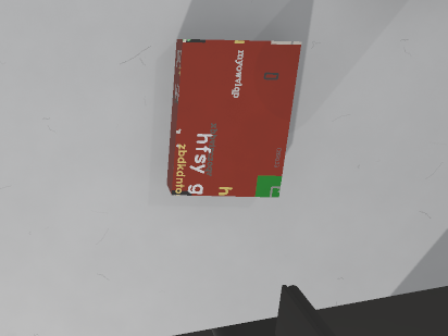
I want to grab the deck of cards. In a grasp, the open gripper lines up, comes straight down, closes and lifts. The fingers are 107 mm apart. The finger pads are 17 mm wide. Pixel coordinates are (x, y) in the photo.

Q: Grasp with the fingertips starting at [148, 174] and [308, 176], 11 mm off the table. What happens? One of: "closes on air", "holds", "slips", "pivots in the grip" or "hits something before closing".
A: holds
